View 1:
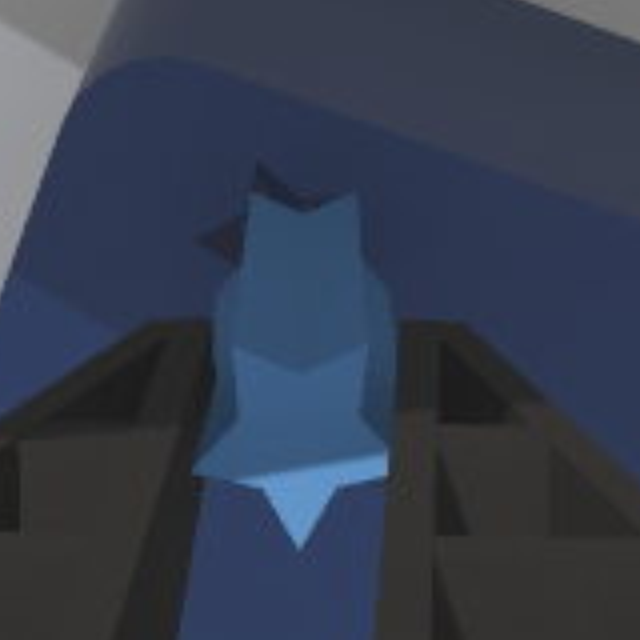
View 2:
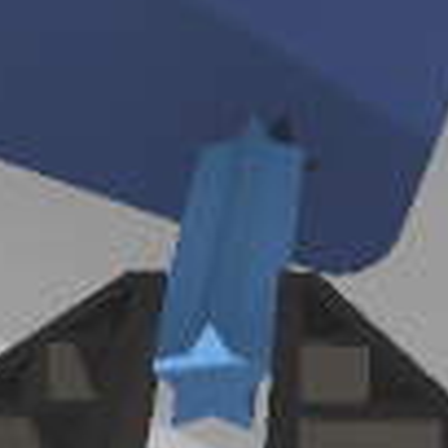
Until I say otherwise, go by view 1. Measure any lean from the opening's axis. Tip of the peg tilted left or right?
Left
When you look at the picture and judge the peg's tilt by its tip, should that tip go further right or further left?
The tip should go further right.
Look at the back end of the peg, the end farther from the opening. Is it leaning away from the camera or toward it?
Toward it
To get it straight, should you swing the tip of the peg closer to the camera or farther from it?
closer
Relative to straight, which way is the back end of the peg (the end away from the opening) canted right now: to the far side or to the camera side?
Camera side
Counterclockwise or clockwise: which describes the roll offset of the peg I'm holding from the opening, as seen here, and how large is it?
Counterclockwise, 20°.
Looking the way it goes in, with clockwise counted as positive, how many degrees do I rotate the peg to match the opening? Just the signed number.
+20
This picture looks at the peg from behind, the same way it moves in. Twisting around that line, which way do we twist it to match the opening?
Clockwise.
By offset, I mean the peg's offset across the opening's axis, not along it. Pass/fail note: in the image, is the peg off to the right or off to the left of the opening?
Off to the right
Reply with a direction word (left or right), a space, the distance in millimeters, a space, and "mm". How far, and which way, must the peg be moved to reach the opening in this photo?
left 1.6 mm
